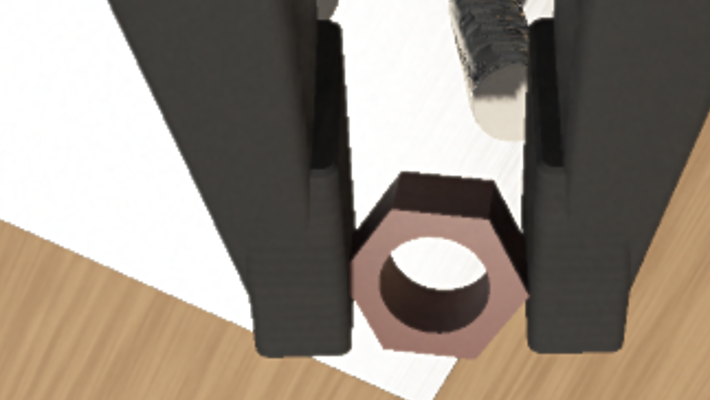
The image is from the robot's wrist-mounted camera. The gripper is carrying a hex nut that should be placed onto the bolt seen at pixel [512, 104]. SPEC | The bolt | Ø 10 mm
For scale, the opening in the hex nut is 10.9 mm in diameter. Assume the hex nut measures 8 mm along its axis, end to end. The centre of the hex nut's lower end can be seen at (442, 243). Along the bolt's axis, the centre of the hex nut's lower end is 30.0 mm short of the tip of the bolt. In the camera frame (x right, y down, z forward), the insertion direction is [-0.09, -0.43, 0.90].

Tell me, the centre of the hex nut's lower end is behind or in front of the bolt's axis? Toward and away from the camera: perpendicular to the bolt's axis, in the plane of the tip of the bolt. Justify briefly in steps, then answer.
Leading end at (442, 243), bolt at (512, 104)
Gap along the axis ≈ 30.0 mm
Pushed straight on, it lands at (425, 137)
Its miss has a component of 12.4 px away from the viewer
Scale that way ≈ 8.07 px/mm
Offset = 12.4 / 8.07 = 1.5 mm
Final answer: Behind
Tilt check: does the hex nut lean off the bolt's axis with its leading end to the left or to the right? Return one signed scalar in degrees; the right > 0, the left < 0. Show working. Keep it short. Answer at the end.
Leading end at (442, 243)
10 mm back along its center line: (432, 294)
If it were straight, that would be at (449, 286)
The difference has a component of 18.2 px to the left
At about 10.37 px/mm, that's 18.2 / 10.37 = 1.8 mm
Its rear end leans asin(1.8 / 10) = 10° that way, so its leading end points to the right
Final answer: 10
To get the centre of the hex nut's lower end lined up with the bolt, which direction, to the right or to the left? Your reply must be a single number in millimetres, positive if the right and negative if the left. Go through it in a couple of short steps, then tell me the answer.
Leading end at (442, 243), bolt at (512, 104)
Gap along the axis ≈ 30.0 mm
Pushed straight on, it lands at (425, 137)
Its miss has a component of 93.0 px to the left
Scale that way ≈ 8.61 px/mm
Offset = 93.0 / 8.61 = 10.8 mm
Final answer: 10.8
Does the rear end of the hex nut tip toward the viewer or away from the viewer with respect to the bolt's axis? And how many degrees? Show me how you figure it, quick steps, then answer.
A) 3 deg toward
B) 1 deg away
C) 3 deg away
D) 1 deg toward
Leading end at (442, 243)
10 mm back along its center line: (432, 294)
If it were straight, that would be at (449, 286)
The difference has a component of 5.3 px away from the viewer
At about 9.32 px/mm, that's 5.3 / 9.32 = 0.6 mm
Its rear end leans asin(0.6 / 10) = 3° that way, so its leading end points toward the viewer
Final answer: C
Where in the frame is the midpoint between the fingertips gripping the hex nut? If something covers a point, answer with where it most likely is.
(439, 279)
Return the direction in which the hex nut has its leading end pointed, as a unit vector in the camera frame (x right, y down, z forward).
[0.07, -0.51, 0.85]
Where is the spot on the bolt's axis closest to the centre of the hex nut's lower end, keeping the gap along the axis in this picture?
(543, 205)
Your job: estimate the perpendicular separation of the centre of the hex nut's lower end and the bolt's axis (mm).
10.9
